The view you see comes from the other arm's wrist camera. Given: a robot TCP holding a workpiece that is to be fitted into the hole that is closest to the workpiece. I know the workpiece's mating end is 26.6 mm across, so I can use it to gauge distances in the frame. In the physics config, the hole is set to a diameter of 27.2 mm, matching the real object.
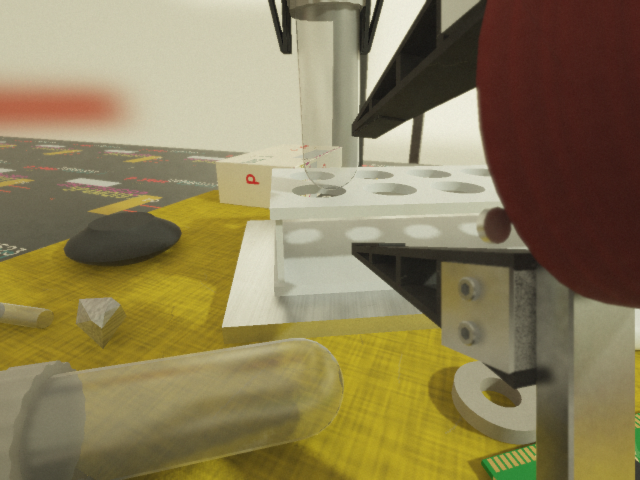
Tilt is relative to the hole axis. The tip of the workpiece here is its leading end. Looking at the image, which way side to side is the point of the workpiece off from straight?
Right
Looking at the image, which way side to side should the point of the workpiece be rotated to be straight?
Left
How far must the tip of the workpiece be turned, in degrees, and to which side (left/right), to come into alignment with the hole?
2 degrees, left
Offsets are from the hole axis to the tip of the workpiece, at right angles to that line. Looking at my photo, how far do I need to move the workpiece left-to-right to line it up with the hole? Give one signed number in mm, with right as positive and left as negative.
-6.2 mm
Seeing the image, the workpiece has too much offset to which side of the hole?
The right
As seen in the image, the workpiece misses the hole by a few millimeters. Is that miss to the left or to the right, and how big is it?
To the right, 6.2 mm
